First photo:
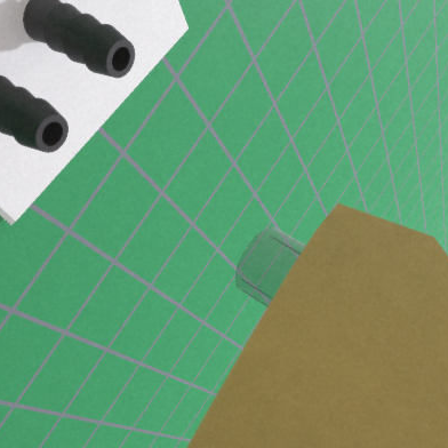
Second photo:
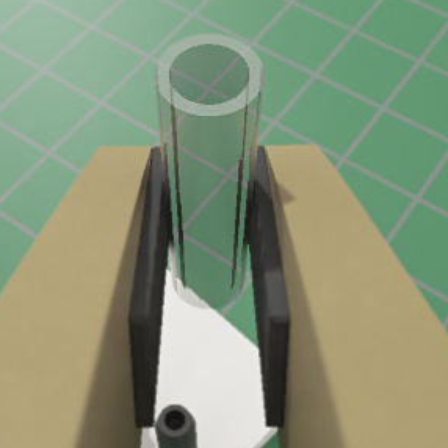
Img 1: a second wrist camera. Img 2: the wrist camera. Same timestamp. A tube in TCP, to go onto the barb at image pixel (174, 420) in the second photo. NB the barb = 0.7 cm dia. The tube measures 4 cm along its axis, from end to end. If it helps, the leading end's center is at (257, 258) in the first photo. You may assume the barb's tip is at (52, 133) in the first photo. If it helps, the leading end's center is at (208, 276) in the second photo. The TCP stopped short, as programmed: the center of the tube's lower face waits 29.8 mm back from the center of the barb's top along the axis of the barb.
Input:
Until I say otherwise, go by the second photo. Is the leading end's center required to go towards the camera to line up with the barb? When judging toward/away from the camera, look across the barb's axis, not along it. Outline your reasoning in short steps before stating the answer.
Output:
The second photo: leading end at (208, 276), barb at (174, 420)
The first photo: leading end at (257, 258), barb at (52, 133)
Let g be the gap along the axis, d the offset away from the second photo's camera, and s the offset to the right in the second photo
s ≈ 6.1 mm
In the second photo it looks 18.1 mm out along the axis: 0.32 g + 0.94 d - 0.07 s = 18.1
In the first photo it looks 29.7 mm out along the axis: 0.75 g + 0.57 d + 0.34 s = 29.7
Solving: g = 29.5 mm, d = 9.7 mm
So: Yes

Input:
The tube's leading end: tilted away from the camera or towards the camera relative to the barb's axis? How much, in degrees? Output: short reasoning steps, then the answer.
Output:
Leading end at (208, 276)
30 mm back along its center line: (209, 140)
If it were straight, that would be at (207, 135)
The difference has a component of 5.0 px towards the camera
At about 7.64 px/mm, that's 5.0 / 7.64 = 0.7 mm
Its rear end leans asin(0.7 / 30) = 1° that way, so its leading end points away from the camera
So: Away, 1°

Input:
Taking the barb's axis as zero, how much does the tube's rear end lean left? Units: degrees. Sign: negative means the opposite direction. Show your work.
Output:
Leading end at (208, 276)
30 mm back along its center line: (209, 140)
If it were straight, that would be at (207, 135)
The difference has a component of 1.4 px right
At about 9.76 px/mm, that's 1.4 / 9.76 = 0.1 mm
Its rear end leans asin(0.1 / 30) = 0° that way
So: 0

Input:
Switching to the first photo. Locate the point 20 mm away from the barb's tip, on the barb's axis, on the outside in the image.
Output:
(166, 201)

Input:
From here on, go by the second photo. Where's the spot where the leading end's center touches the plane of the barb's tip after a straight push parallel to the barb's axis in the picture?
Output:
(208, 363)

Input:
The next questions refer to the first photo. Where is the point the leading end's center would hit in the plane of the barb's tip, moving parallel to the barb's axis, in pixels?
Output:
(99, 164)
